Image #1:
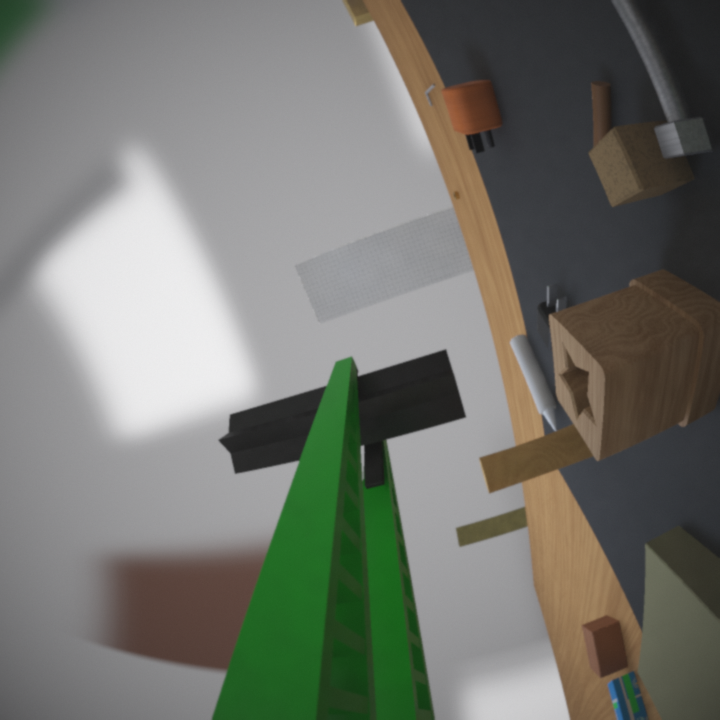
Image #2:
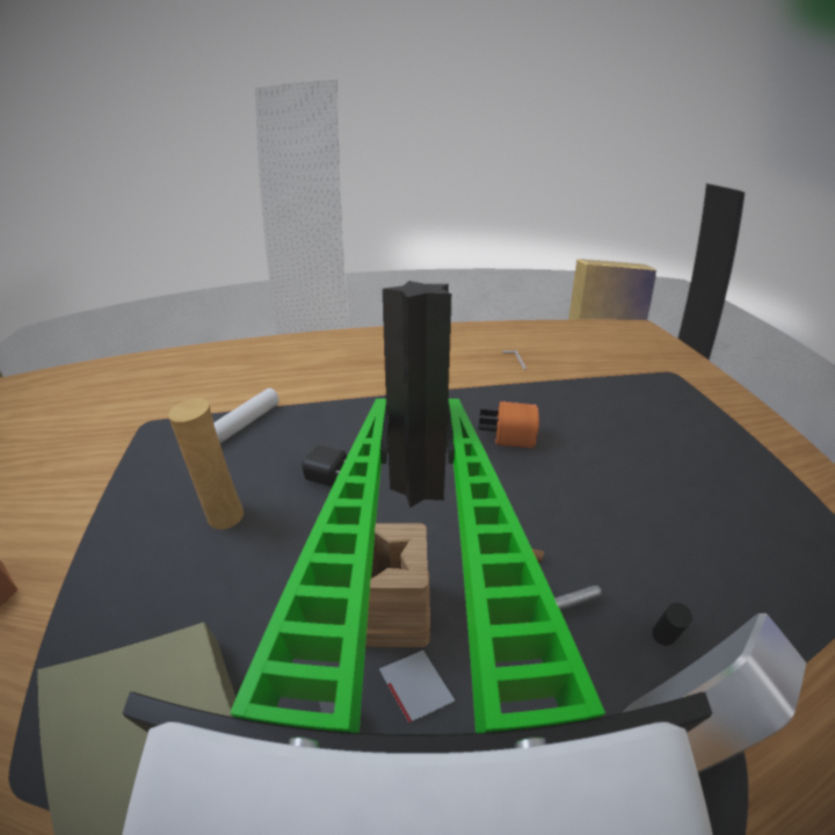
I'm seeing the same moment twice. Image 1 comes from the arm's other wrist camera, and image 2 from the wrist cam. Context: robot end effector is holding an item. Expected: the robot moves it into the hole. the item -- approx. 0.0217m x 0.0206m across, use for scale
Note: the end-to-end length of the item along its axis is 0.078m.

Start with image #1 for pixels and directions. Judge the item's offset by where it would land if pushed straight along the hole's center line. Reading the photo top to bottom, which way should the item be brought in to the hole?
Toward the bottom

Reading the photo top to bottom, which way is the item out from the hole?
Toward the top

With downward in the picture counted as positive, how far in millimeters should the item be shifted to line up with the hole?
+12.8 mm

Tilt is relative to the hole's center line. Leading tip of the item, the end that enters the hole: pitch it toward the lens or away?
Away

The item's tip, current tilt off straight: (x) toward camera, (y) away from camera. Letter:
x

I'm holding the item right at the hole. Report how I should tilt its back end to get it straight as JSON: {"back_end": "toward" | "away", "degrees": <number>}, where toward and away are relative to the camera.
{"back_end": "toward", "degrees": 2}

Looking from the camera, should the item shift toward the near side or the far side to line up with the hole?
Far side
